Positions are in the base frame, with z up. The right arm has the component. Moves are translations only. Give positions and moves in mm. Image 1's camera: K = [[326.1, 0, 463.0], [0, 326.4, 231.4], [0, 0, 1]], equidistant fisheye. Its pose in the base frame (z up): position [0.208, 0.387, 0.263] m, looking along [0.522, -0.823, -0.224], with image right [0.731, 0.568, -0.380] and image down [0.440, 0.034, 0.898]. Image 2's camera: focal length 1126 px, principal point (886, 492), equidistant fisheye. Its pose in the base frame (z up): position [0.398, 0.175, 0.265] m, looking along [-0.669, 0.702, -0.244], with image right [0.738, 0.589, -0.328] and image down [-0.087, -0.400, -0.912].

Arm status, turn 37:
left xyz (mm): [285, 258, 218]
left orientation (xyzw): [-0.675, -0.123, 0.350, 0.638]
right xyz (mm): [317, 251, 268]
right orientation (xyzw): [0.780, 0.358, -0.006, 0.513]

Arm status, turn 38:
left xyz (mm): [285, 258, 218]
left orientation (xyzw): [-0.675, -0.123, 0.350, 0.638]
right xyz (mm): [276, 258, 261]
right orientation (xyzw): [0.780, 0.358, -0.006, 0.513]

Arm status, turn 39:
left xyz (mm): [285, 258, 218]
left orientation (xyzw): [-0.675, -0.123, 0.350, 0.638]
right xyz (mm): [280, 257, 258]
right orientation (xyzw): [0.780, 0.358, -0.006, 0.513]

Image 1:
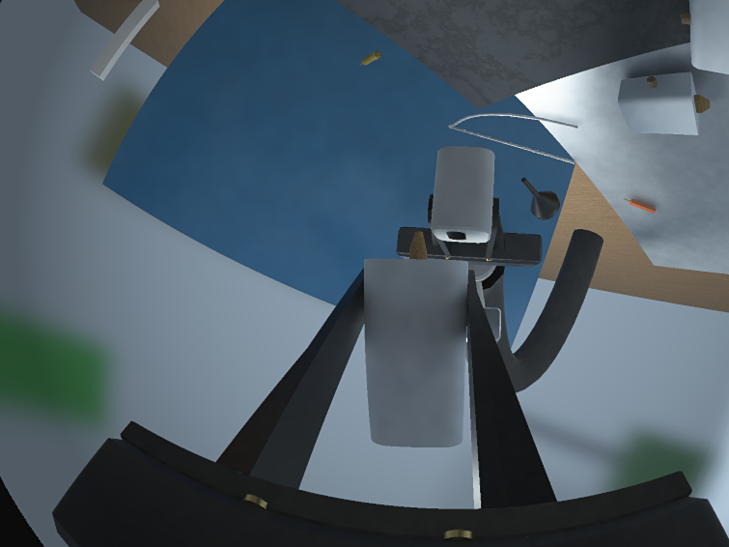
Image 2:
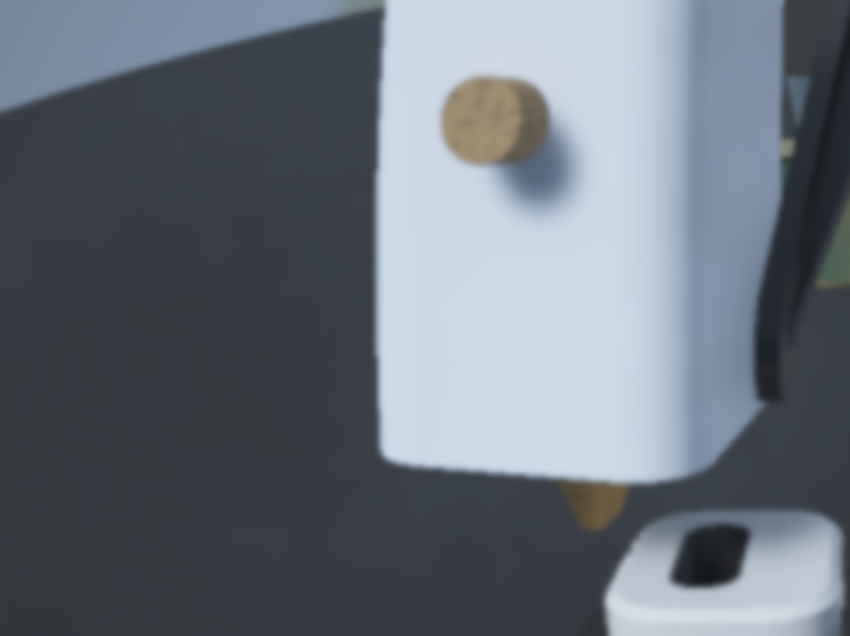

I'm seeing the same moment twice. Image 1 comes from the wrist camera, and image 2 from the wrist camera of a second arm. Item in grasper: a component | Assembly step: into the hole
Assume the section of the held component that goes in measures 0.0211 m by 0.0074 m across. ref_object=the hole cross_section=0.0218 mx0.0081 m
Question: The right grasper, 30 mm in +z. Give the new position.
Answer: [280, 257, 288]

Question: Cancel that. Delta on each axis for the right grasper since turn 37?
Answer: [-37, 6, -10]

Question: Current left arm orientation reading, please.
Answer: [-0.675, -0.123, 0.350, 0.638]

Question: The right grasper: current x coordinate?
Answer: 280 mm
